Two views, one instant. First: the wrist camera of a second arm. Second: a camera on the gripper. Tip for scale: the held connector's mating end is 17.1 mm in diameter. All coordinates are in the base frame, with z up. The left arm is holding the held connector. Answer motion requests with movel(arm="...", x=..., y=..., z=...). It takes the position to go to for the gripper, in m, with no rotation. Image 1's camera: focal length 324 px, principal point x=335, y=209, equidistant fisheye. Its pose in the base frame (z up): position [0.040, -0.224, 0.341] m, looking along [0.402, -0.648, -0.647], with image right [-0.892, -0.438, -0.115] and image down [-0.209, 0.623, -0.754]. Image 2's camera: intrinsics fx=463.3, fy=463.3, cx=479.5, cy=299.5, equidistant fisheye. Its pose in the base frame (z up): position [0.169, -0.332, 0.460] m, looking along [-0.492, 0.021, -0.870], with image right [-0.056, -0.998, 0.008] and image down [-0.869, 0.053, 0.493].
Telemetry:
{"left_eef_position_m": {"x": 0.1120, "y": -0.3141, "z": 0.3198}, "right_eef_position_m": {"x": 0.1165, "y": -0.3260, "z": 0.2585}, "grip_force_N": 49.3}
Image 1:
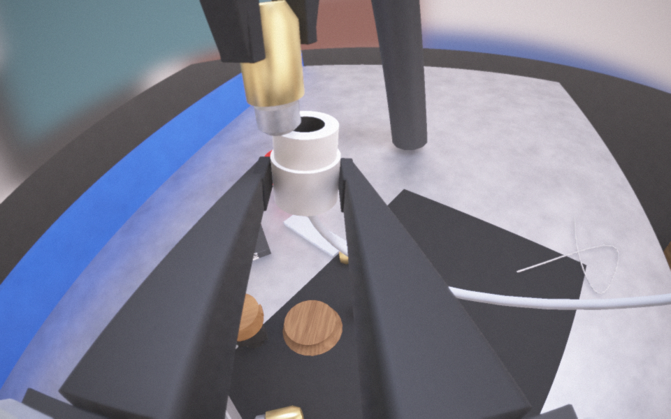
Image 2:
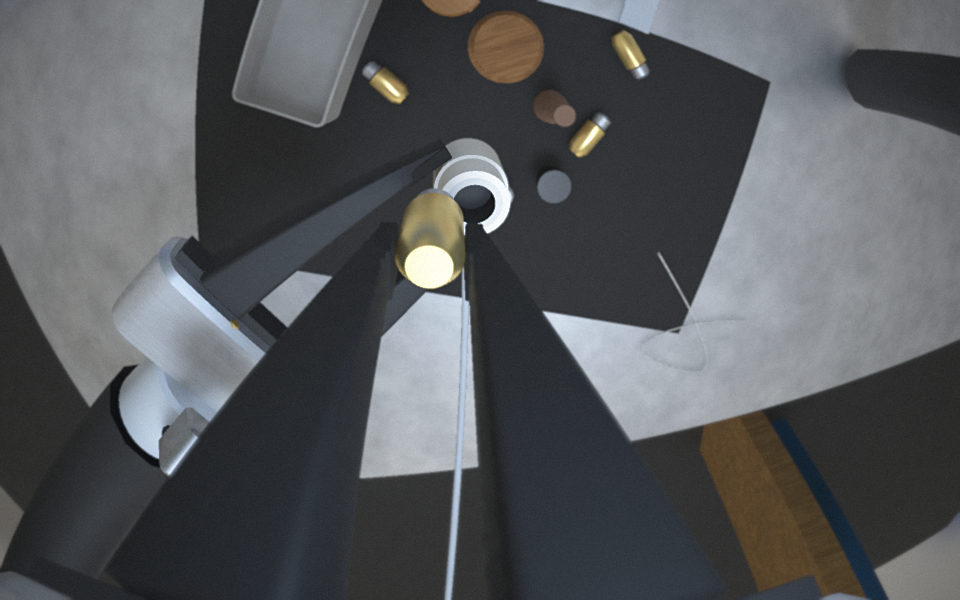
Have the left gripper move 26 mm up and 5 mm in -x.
movel(arm="left", x=0.1070, y=-0.3141, z=0.3458)

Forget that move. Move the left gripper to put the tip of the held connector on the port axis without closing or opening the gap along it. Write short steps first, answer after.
Now at {"x": 0.1120, "y": -0.3141, "z": 0.3198}
Move by {"x": -0.0022, "y": -0.0154, "z": -0.0016}
x: 0.1120 - 0.0022 = 0.1098
y: -0.3141 - 0.0154 = -0.3295
z: 0.3198 - 0.0016 = 0.3182
Answer: movel(arm="left", x=0.1098, y=-0.3295, z=0.3182)
